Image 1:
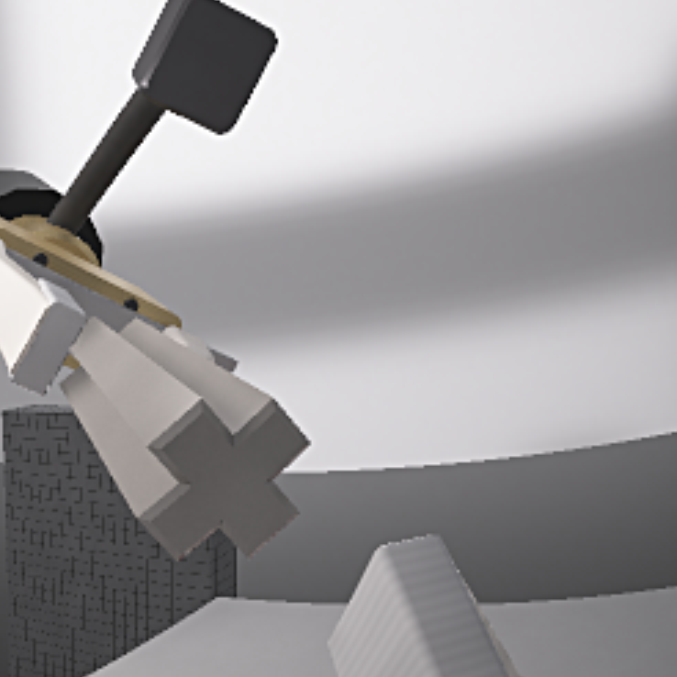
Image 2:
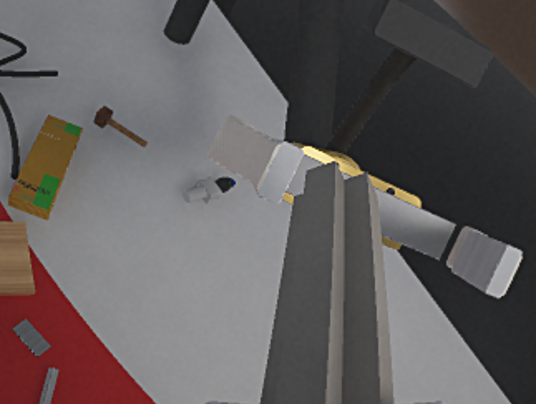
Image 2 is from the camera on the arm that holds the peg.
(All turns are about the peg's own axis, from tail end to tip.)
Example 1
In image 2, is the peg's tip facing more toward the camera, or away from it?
Away
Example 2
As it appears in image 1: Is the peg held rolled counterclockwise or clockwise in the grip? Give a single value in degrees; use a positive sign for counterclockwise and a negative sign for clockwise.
-22
